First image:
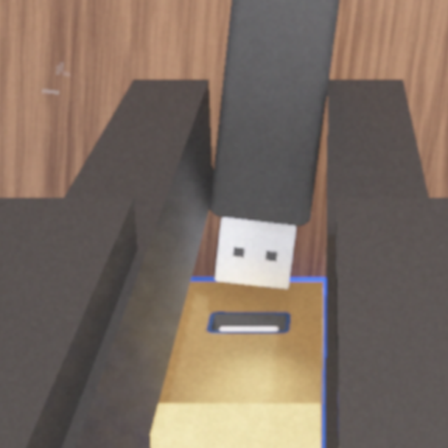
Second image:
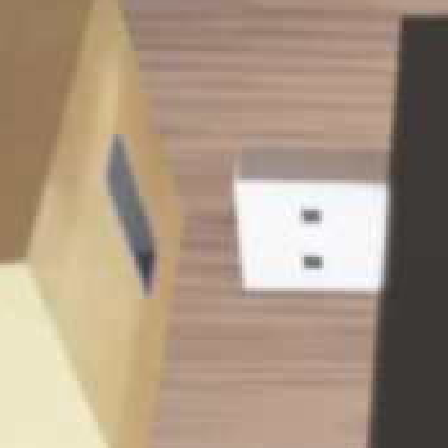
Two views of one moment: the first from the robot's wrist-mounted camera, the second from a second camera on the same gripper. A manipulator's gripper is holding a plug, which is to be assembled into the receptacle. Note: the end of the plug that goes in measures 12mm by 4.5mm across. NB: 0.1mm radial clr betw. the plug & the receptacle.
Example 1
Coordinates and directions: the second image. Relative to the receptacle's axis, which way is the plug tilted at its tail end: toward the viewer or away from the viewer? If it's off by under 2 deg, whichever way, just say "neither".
Away
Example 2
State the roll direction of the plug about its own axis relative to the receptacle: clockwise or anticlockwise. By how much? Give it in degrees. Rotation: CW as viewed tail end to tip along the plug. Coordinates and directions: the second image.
0 deg
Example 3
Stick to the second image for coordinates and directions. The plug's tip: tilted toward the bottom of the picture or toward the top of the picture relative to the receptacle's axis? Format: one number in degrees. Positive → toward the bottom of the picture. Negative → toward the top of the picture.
-5
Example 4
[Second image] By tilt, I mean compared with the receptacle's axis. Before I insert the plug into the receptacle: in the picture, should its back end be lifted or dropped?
Lifted
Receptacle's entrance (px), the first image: (249, 322)
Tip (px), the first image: (252, 278)
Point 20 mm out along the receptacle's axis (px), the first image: (246, 213)
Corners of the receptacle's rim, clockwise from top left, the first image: (214, 314), (286, 314), (285, 330), (210, 330)
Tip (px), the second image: (240, 218)
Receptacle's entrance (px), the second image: (132, 217)
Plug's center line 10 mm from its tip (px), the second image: (366, 221)
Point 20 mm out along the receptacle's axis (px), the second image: (385, 200)
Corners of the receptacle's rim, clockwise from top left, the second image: (116, 139), (154, 250), (147, 291), (108, 180)
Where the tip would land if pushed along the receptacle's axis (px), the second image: (134, 225)
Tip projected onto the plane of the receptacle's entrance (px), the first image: (253, 323)
